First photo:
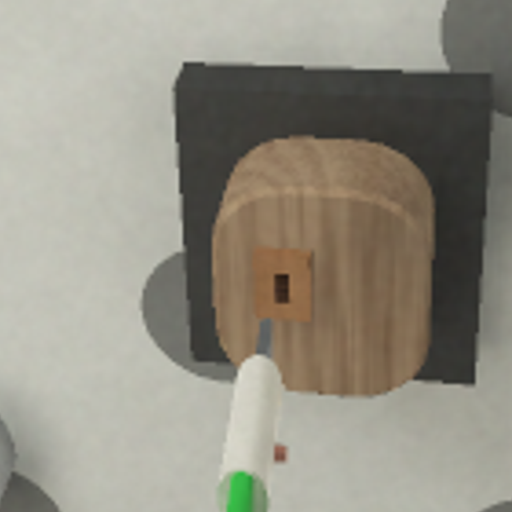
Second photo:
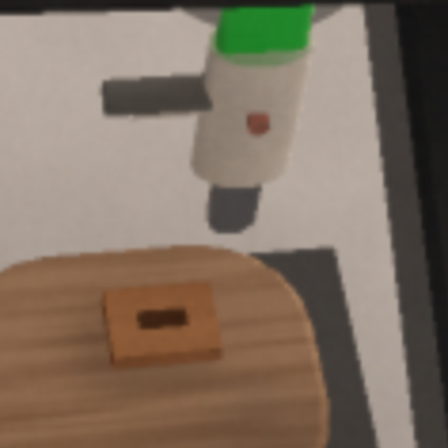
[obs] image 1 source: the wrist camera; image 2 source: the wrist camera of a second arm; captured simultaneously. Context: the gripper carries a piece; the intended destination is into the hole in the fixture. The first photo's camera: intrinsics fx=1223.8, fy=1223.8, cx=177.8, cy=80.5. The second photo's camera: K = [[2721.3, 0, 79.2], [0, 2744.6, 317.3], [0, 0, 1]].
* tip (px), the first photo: (268, 325)
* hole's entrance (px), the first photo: (281, 289)
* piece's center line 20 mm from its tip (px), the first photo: (247, 465)
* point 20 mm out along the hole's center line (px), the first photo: (256, 408)
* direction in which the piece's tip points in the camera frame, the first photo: [0.16, -0.46, 0.88]
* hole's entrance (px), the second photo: (162, 318)
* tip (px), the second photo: (228, 230)
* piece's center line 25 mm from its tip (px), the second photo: (262, 33)
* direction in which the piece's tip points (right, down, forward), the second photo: [-0.05, 0.51, 0.86]
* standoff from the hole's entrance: 11.9 mm
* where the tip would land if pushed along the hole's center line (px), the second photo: (214, 316)
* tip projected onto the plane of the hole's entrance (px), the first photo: (283, 258)
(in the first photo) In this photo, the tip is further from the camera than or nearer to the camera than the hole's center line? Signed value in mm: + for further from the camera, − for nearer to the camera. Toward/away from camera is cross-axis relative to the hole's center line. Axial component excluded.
-4.2
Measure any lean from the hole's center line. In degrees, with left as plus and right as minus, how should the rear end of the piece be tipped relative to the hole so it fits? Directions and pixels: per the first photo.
+2.6°
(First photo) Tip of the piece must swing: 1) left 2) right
2
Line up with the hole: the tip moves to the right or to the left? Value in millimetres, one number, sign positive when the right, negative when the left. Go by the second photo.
-4.1
